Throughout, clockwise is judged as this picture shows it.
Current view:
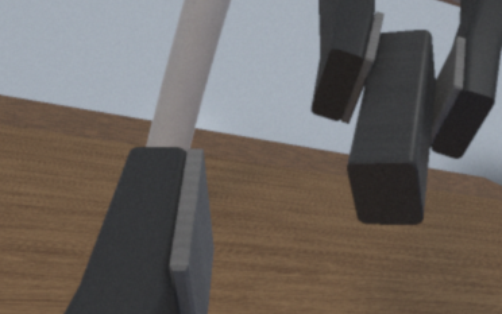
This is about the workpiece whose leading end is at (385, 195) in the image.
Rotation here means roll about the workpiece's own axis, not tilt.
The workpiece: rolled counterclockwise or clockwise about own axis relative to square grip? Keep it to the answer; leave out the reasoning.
Counterclockwise
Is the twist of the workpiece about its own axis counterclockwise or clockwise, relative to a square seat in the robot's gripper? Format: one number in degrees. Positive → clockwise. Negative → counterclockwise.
-25
